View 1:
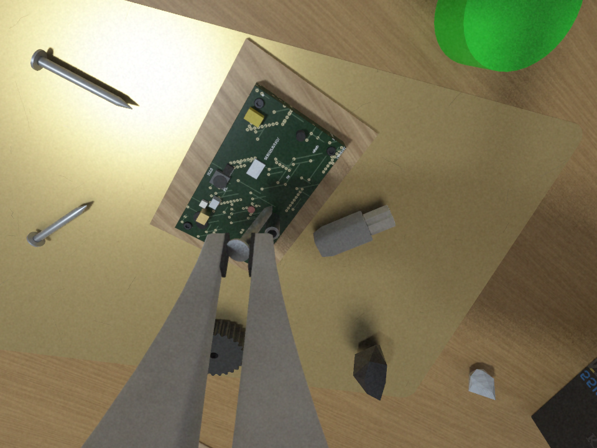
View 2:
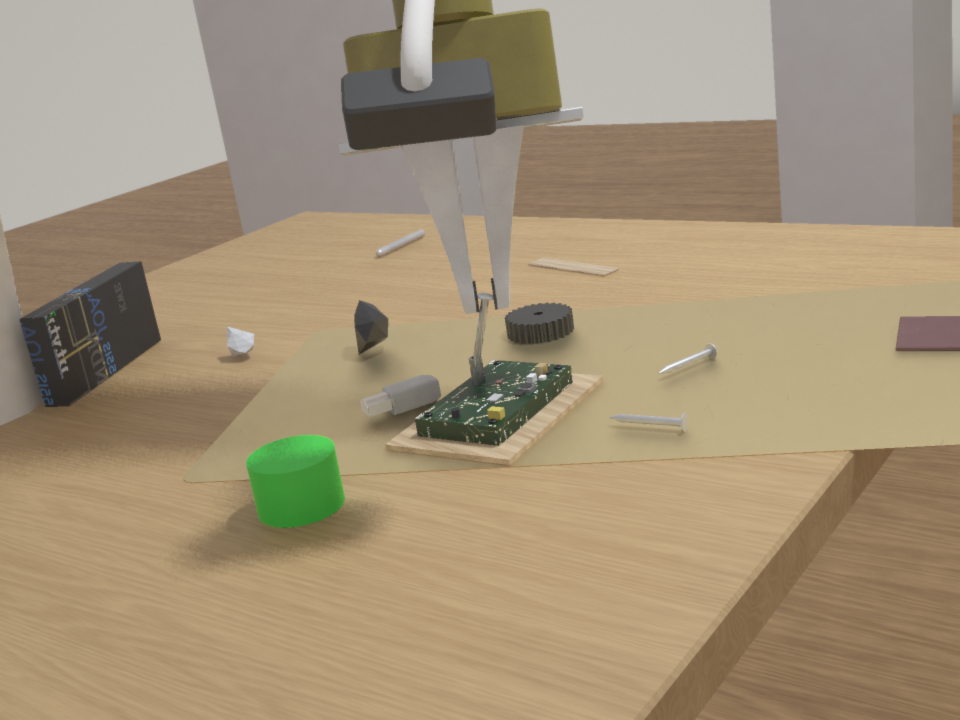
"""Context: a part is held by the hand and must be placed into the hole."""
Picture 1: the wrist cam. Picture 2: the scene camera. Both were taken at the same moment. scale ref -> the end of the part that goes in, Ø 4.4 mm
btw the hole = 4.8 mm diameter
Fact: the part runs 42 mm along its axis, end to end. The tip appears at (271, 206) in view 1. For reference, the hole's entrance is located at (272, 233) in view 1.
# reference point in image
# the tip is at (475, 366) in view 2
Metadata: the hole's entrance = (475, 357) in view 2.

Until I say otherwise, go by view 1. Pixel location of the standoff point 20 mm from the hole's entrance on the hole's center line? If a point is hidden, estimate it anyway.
(270, 256)

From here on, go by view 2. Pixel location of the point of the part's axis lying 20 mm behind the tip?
(480, 333)

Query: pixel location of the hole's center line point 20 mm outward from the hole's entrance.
(470, 324)

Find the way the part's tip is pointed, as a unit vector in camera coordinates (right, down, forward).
[-0.13, 0.92, 0.37]

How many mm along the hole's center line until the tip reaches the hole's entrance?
0 mm

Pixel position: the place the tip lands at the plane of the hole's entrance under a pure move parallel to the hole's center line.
(475, 367)

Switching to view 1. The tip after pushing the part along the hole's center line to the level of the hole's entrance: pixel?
(271, 205)

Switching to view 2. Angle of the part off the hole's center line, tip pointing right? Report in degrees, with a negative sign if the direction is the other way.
-16

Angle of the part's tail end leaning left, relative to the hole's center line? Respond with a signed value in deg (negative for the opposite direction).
-16

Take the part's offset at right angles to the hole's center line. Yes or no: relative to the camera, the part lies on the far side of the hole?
No

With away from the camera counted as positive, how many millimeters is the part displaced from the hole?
-16 mm

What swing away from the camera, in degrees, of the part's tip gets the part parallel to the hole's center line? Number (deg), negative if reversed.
-3

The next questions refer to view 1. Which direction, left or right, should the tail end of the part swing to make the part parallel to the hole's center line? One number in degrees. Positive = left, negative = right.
-16
